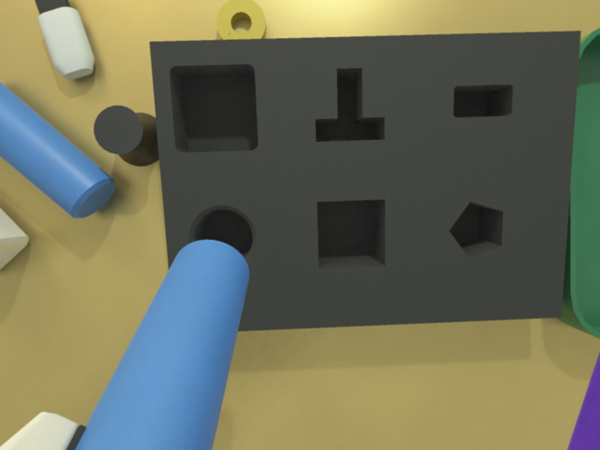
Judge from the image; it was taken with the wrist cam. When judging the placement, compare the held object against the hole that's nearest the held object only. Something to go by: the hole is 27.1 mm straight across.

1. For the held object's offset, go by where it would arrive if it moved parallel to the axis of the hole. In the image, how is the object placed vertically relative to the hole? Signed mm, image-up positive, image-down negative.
-3.1 mm
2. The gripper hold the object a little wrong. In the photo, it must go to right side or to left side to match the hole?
Left side
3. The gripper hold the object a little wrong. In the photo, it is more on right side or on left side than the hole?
Right side
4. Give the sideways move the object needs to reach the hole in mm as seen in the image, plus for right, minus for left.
-3.4 mm
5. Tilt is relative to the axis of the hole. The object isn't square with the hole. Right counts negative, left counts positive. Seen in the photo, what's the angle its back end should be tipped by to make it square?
-2°
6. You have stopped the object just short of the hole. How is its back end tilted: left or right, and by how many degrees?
Left, 2°
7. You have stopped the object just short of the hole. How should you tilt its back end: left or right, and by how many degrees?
Right, 2°
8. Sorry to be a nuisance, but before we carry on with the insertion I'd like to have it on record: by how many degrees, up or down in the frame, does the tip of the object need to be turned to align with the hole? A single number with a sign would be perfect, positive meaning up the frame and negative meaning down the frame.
-20°
